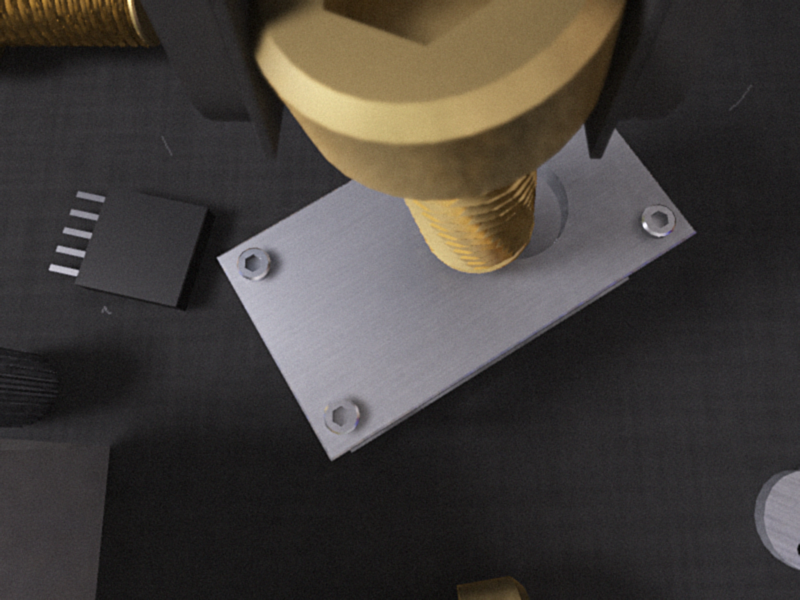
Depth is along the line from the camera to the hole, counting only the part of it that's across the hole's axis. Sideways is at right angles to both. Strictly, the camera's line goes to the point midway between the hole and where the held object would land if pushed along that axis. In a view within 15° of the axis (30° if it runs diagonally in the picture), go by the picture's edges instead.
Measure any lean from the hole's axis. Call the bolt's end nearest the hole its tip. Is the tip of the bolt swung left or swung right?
It's swung right.
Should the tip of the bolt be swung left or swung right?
It should be swung left.
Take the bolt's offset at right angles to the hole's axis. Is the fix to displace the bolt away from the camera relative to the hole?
Yes
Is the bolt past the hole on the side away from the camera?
No
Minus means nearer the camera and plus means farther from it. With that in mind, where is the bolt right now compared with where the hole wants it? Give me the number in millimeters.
-7 mm
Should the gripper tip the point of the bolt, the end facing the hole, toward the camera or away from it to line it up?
Toward the camera
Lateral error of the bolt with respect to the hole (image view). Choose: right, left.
Left
